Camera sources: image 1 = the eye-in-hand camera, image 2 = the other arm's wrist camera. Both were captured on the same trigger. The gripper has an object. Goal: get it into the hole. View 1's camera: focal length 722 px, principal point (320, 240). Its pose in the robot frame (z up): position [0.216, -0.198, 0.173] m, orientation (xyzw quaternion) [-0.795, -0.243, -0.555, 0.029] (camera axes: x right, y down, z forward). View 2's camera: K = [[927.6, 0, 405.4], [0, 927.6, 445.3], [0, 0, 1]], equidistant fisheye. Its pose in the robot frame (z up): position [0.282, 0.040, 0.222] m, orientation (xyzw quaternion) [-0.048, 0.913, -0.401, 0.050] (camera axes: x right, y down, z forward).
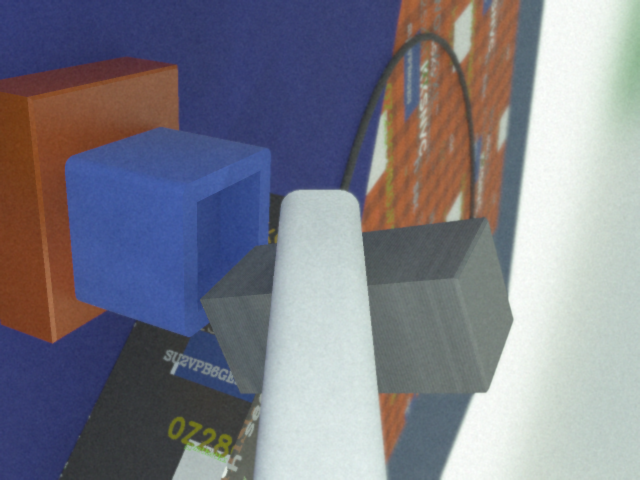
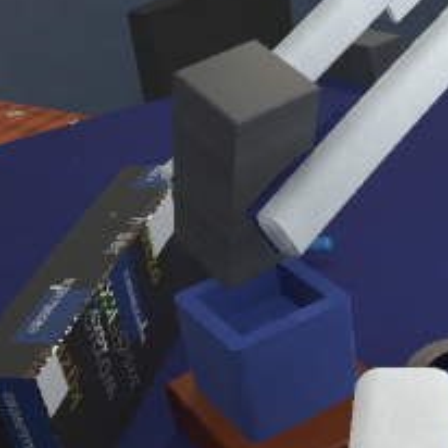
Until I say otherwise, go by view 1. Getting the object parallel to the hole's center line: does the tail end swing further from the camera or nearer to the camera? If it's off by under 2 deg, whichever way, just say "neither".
Further
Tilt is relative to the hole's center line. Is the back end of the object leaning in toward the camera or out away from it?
toward
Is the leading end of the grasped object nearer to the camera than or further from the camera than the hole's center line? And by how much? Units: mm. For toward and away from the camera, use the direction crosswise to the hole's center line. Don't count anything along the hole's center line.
5.2 mm further
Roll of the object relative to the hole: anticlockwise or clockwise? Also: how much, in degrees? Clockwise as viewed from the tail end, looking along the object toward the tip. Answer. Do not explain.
8 deg anticlockwise
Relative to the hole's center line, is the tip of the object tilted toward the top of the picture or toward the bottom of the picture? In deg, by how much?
17 deg down
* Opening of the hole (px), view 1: (230, 238)
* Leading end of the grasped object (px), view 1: (246, 317)
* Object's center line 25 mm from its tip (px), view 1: (342, 311)
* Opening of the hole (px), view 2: (259, 296)
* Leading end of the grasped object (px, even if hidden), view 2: (236, 246)
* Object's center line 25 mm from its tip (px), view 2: (240, 178)
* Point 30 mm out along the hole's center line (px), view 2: (242, 193)
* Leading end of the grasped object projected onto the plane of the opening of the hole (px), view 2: (240, 267)
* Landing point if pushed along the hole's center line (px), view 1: (220, 309)
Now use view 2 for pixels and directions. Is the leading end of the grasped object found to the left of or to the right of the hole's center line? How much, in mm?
3.7 mm left
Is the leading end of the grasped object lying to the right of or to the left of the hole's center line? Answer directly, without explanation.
Left
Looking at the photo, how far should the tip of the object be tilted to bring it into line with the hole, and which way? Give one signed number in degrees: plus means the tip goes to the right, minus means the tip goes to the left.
9°
